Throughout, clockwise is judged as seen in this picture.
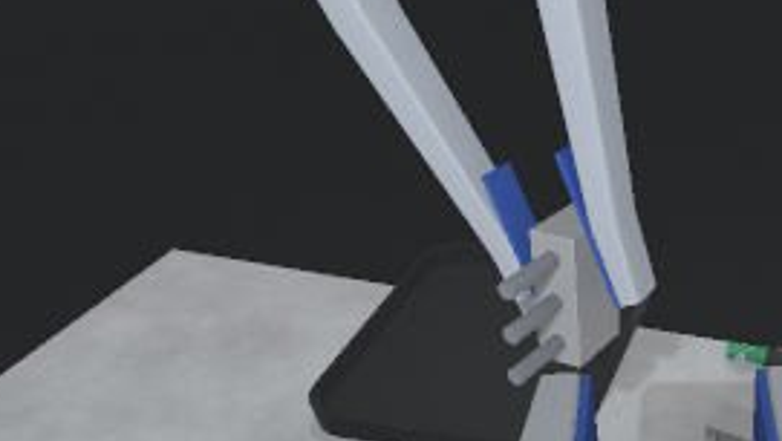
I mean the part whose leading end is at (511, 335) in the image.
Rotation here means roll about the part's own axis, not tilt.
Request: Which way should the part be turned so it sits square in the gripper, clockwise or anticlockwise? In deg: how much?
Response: Anticlockwise, 22.3 degrees
